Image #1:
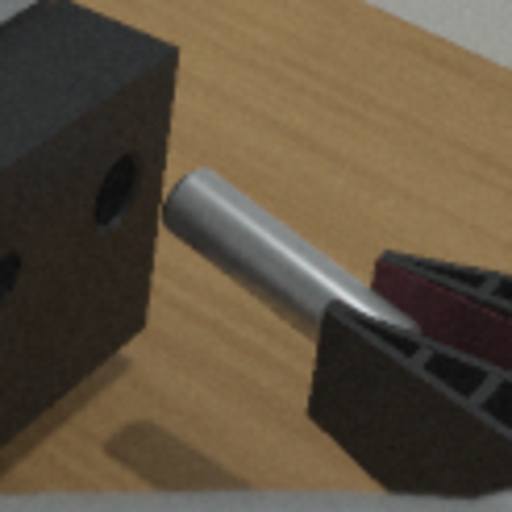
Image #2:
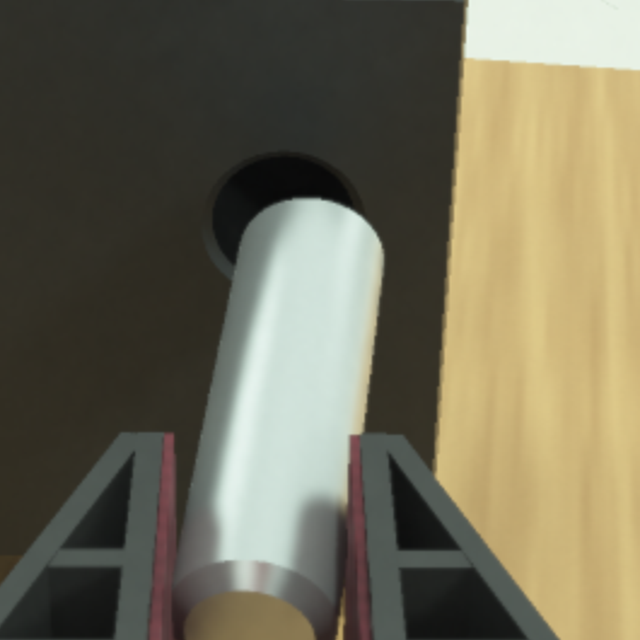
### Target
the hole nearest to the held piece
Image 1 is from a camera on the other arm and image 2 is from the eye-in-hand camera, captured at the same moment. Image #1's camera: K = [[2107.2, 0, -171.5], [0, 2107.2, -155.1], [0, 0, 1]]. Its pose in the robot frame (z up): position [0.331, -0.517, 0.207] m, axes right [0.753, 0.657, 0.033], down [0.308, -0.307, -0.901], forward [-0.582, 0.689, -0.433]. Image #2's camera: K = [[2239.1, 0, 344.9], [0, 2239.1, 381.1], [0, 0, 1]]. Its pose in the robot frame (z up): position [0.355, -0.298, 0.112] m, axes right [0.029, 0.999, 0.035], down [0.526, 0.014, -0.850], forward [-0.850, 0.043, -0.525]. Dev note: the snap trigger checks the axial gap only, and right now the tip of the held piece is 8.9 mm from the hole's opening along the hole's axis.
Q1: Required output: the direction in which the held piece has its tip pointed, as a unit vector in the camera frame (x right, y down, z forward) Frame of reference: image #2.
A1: [0.09, -0.65, 0.75]
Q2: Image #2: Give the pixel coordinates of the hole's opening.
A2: (283, 225)
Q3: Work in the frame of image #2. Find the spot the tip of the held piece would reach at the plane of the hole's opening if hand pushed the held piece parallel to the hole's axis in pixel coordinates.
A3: (311, 190)
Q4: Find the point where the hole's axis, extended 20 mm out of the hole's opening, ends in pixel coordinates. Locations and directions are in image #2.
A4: (285, 359)
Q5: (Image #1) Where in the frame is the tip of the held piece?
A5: (181, 193)
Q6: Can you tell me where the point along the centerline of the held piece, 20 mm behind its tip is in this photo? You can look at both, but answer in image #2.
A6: (283, 429)
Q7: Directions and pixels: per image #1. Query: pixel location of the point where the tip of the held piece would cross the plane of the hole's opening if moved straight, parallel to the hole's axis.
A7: (128, 168)
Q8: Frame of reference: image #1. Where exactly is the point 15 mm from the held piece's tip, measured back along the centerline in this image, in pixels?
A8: (263, 256)
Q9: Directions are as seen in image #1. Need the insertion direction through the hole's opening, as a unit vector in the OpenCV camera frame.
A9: [-0.75, -0.31, 0.58]
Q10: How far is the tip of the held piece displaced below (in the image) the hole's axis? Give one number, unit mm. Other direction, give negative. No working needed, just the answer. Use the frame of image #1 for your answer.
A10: -3.7
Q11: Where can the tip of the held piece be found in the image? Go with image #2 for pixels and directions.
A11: (313, 246)
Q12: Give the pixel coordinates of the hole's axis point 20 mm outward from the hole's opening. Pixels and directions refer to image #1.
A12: (238, 250)
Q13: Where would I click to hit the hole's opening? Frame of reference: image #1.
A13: (118, 192)
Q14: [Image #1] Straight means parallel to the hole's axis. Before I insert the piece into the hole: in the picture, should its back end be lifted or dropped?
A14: Lifted
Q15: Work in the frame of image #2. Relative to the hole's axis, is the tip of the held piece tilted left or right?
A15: right
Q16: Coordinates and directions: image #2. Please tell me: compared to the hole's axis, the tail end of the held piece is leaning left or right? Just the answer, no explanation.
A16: left
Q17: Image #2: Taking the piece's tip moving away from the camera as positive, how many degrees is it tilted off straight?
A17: -9°
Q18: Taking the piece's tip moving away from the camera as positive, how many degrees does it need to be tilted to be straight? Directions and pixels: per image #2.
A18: 9°
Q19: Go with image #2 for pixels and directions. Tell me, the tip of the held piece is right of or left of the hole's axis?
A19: right
